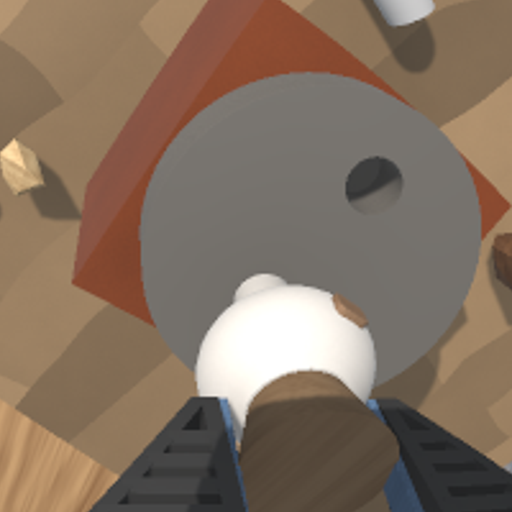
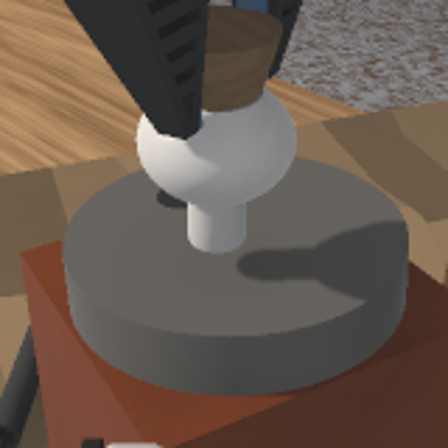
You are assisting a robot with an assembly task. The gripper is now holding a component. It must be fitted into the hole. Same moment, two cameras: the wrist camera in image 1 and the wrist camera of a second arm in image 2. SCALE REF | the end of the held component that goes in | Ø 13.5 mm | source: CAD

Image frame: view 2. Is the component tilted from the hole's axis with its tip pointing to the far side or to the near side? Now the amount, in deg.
Far side, 1.1 degrees

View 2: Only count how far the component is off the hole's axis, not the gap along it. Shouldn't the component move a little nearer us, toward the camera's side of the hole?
No

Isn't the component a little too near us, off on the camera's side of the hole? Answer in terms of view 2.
Yes

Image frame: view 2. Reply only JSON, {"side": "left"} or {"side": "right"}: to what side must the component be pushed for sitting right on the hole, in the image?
{"side": "left"}

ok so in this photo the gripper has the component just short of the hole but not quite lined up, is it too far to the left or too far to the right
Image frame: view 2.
too far to the right

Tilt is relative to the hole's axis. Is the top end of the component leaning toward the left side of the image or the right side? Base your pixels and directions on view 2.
Right side

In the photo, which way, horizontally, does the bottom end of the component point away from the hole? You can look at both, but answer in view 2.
Left
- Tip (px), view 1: (262, 298)
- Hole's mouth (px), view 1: (374, 186)
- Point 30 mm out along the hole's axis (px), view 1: (430, 244)
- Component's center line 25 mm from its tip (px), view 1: (285, 368)
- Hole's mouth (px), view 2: (182, 195)
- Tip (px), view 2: (217, 237)
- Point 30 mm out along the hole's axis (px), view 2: (176, 93)
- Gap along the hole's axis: 7.8 mm
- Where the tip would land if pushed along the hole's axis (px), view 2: (218, 265)
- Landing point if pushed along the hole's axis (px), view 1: (256, 281)
